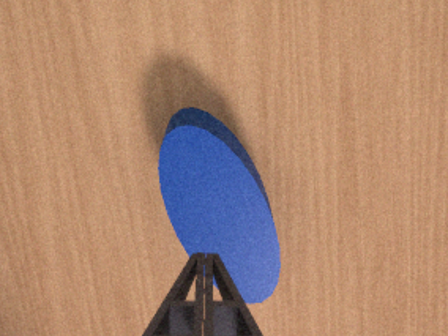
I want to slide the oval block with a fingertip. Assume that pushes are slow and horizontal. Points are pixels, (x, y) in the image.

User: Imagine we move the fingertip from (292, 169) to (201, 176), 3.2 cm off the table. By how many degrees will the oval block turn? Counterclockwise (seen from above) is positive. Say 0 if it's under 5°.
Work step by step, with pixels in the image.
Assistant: In the image, it goes mostly left.
The center of mass is at (220, 204). Projected to the push's height, it's at (221, 213).
The push's line passes above the center of mass.
Pushing left, above the center of mass, turns it counterclockwise.
Answer: 30
